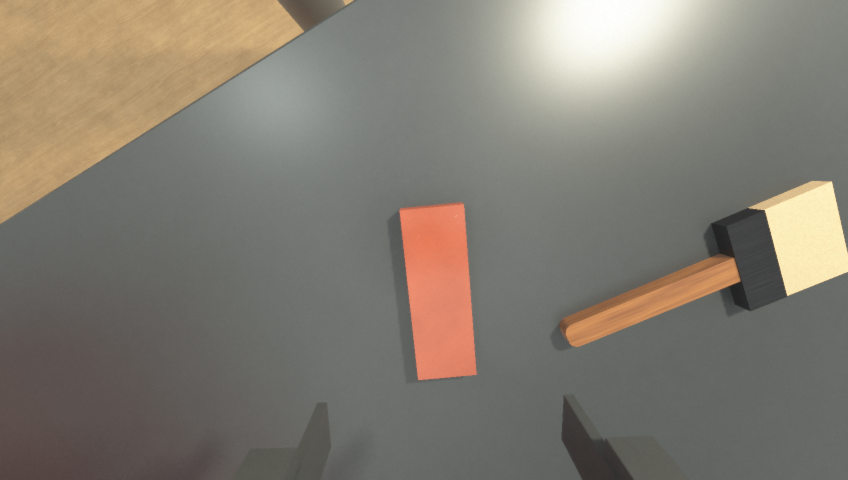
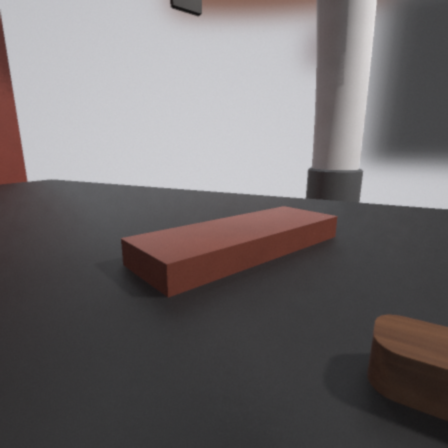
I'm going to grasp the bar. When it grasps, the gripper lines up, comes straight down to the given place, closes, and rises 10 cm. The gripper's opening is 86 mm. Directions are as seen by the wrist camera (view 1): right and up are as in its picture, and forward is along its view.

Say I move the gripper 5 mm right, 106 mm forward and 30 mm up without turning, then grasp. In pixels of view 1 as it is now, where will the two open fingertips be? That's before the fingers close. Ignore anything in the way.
(378, 296) and (507, 292)

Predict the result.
The fingers miss it, and close on air.
